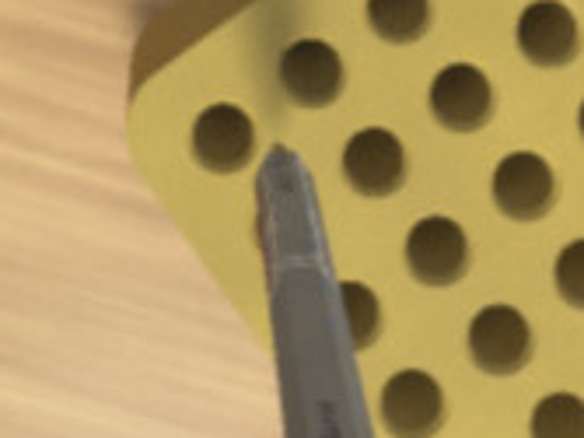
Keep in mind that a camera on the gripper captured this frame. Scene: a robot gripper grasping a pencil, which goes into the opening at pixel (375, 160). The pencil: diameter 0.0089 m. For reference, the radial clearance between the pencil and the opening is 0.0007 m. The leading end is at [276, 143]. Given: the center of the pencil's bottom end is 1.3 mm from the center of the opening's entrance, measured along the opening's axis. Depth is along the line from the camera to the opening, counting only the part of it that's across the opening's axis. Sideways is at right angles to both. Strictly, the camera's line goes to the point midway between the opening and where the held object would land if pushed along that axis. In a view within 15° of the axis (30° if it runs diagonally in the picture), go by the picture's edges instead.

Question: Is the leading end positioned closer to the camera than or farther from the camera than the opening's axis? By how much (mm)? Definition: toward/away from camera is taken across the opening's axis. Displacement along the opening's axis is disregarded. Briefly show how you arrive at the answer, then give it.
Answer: Leading end at [276, 143], opening at [375, 160]
Gap along the axis ≈ 1.3 mm
Pushed straight in, it lands at [275, 139]
Its miss has a component of 55.4 px closer to the camera
Scale that way ≈ 6.19 px/mm
Offset = 55.4 / 6.19 = 8.9 mm
=> closer, 8.9 mm
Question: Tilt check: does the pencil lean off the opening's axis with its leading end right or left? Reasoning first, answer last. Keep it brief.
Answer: Leading end at [276, 143]
50 mm back along its center line: [315, 361]
If it were straight, that would be at [331, 352]
The difference has a component of 18.3 px left
At about 9.14 px/mm, that's 18.3 / 9.14 = 2.0 mm
Its rear end leans asin(2.0 / 50) = 2° that way, so its leading end points right
=> right
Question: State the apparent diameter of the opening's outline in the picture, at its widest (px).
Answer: 64 px
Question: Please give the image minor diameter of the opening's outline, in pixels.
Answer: 62 px
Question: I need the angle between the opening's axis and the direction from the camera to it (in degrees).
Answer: 28 deg
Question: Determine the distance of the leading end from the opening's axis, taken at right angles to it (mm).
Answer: 16.6 mm
